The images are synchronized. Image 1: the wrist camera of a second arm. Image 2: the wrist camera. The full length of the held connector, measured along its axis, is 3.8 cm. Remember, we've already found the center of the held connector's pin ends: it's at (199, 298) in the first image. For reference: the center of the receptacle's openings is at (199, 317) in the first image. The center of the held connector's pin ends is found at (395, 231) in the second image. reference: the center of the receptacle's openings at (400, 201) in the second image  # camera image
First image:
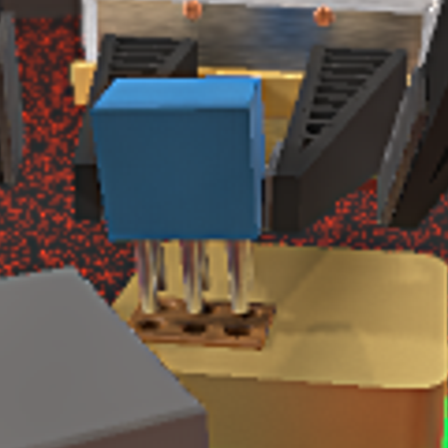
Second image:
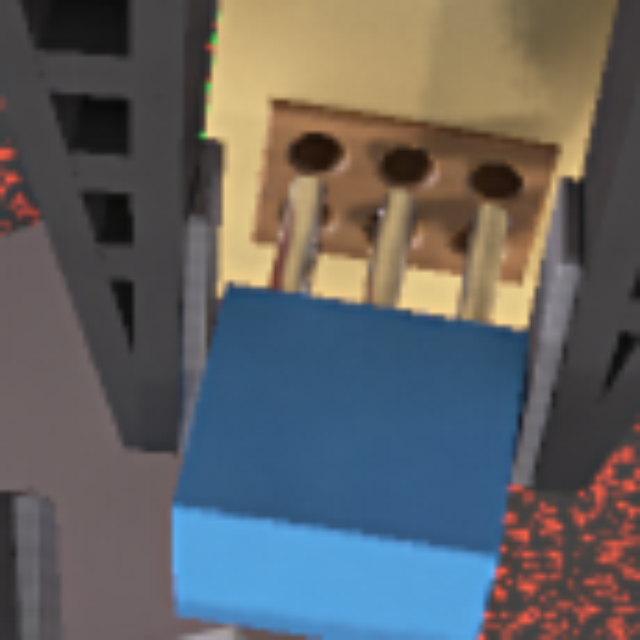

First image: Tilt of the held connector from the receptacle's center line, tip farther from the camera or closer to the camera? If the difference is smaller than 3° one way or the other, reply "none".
Farther

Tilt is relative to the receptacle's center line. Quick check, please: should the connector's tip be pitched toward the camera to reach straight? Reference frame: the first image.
Yes

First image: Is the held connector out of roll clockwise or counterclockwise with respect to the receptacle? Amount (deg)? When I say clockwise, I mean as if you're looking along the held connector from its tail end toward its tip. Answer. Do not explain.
3° counterclockwise

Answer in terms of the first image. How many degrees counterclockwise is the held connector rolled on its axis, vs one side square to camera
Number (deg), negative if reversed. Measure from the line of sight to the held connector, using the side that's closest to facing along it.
-12

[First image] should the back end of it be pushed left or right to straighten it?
right

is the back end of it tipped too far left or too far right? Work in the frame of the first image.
left

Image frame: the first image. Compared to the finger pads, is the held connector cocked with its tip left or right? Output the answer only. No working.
Right
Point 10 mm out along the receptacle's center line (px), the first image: (198, 266)
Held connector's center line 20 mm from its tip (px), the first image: (188, 194)
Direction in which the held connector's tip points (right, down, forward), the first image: [0.04, 0.87, 0.50]
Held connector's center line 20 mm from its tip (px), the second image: (361, 409)
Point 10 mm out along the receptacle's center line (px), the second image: (390, 279)
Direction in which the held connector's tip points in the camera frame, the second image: [0.10, -0.88, 0.46]
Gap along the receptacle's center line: 3.9 mm
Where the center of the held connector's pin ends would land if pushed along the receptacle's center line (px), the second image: (399, 201)
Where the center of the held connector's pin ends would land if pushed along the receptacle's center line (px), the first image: (199, 318)
